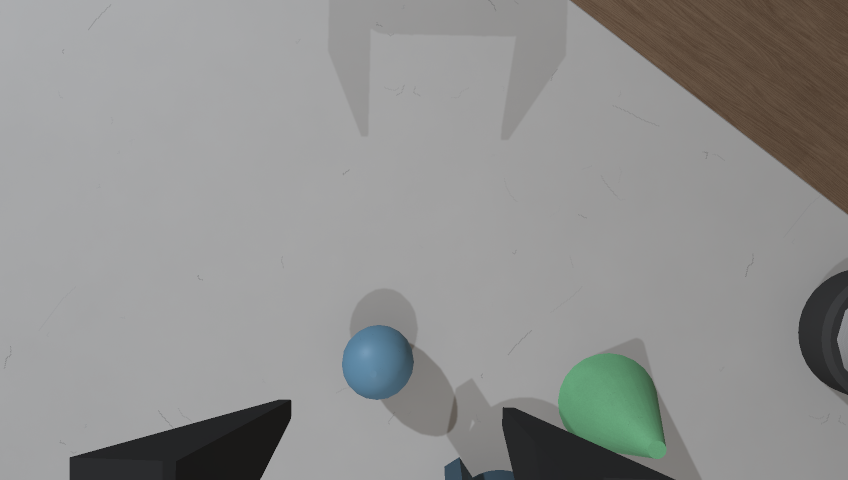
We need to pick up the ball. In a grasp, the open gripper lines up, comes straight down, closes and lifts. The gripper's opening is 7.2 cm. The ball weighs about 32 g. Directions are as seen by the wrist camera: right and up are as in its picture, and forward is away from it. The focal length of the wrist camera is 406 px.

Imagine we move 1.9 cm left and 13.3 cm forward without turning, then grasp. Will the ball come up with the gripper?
No

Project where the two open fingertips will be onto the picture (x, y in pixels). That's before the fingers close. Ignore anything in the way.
(327, 326) and (434, 330)
